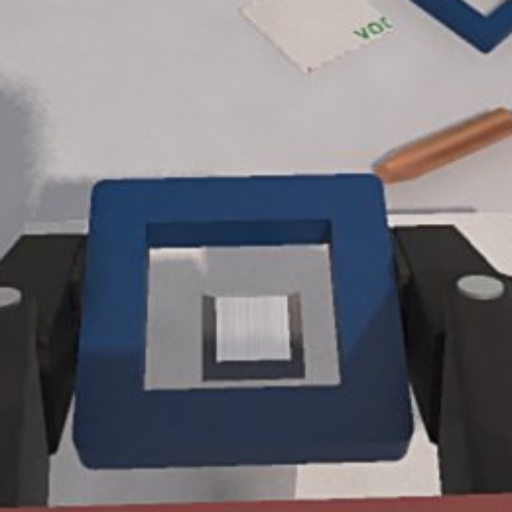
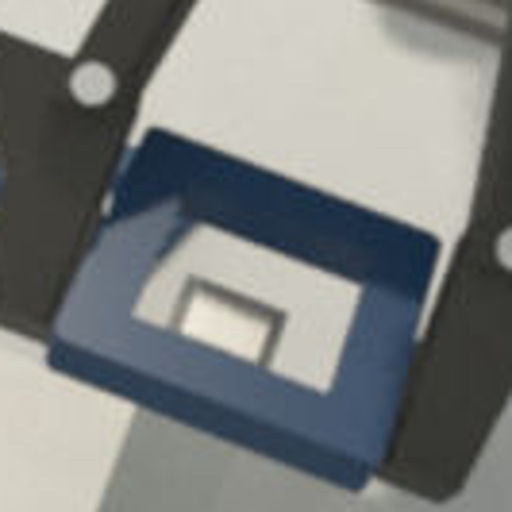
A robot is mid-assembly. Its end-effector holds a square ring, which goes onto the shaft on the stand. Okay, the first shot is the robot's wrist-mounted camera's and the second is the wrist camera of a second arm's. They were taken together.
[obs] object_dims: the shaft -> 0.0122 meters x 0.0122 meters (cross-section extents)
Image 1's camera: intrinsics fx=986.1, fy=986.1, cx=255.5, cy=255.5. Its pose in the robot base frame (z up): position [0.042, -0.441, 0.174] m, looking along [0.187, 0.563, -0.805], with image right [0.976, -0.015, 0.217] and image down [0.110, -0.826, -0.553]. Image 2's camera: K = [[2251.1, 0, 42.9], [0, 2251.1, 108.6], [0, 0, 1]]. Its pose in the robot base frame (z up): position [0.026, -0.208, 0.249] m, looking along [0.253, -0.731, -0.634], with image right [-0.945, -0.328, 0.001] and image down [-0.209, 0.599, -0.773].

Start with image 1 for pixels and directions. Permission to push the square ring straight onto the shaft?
Yes. It's lined up and straight, so guide it straight on.
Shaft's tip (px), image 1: [252, 327]
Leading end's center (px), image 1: [240, 323]
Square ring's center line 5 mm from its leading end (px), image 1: [240, 301]
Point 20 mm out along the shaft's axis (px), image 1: [252, 230]
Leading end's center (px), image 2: [243, 316]
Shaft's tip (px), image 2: [229, 318]
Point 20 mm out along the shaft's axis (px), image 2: [279, 193]
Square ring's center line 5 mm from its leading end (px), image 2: [255, 286]
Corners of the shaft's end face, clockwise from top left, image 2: [202, 277], [275, 306], [256, 360], [181, 330]
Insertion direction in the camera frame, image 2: [-0.21, 0.71, 0.67]
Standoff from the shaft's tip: 1.1 mm
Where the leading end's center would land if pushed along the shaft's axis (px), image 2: [240, 323]
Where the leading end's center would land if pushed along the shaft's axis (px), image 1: [241, 328]
